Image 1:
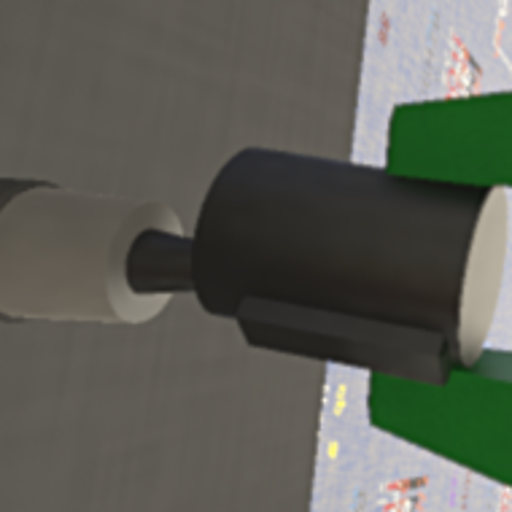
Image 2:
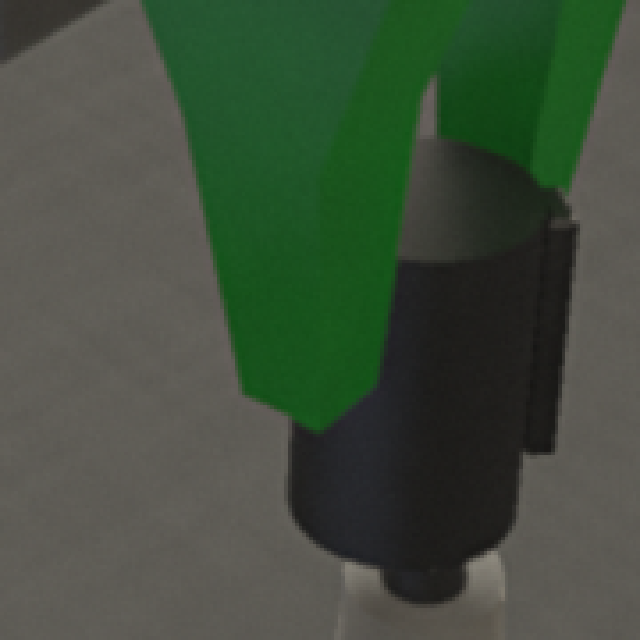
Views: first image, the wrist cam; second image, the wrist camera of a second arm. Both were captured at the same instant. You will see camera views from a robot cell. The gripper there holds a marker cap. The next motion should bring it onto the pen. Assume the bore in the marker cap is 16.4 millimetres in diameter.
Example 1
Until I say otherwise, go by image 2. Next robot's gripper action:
Swing the marker cap's rear end 7° toward the viewer, pivoting on its leading end. Shift the marker cap 2.3 mm to the right and 4.0 mm away from the viewer. Then guide it straight on.
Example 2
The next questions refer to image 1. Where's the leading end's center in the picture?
(237, 229)
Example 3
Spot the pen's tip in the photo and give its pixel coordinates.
(227, 268)
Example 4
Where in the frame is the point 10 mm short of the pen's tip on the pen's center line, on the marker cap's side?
(305, 275)
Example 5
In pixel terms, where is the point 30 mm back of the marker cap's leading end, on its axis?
(486, 274)
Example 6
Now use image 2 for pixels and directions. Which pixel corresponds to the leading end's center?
(401, 502)
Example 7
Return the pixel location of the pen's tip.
(430, 483)
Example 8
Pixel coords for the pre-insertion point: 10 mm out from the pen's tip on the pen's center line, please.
(436, 394)
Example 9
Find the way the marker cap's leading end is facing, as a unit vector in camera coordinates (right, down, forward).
[-0.05, 0.87, 0.48]
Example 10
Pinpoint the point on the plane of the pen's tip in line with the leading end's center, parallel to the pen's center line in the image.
(401, 513)
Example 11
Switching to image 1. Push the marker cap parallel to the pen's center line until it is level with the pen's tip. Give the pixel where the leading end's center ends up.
(228, 229)
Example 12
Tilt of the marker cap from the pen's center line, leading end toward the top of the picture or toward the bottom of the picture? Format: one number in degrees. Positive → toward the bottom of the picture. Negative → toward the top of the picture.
-5
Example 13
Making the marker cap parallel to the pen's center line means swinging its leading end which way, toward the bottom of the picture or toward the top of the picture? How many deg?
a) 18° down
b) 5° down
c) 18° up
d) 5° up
b
